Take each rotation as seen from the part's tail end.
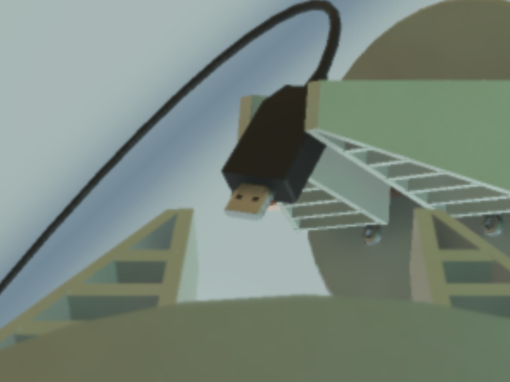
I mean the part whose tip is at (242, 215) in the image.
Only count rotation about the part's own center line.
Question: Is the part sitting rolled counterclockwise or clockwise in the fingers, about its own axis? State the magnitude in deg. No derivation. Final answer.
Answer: counterclockwise, 18°
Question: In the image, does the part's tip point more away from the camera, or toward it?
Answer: toward
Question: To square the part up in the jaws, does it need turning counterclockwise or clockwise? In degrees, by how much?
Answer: clockwise, 18°
